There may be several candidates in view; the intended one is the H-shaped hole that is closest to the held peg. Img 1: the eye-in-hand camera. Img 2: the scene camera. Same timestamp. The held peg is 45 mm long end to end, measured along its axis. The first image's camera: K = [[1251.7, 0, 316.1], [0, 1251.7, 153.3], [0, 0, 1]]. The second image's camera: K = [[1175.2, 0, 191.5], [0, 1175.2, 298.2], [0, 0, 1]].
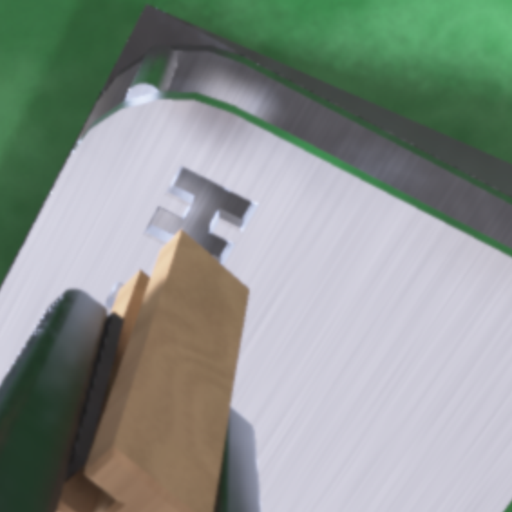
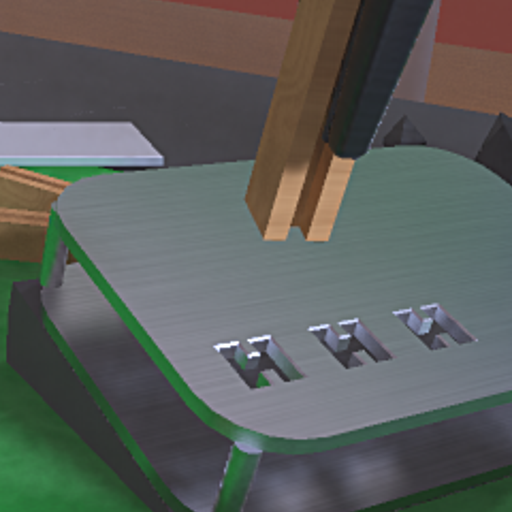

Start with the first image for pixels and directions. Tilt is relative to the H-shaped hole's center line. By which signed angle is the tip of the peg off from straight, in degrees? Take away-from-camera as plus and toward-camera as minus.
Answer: +2°
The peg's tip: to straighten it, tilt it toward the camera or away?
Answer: Toward, by 2°.
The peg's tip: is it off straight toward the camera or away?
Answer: Away, by 2°.
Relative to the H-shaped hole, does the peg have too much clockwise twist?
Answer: Yes.
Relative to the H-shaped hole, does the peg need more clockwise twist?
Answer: No.
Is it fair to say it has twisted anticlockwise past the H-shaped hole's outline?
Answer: No
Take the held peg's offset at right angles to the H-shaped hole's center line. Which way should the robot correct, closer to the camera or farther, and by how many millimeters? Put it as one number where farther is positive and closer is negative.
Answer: +6 mm
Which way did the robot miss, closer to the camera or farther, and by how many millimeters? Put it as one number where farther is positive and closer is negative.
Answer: -6 mm
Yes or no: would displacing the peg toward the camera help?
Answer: No
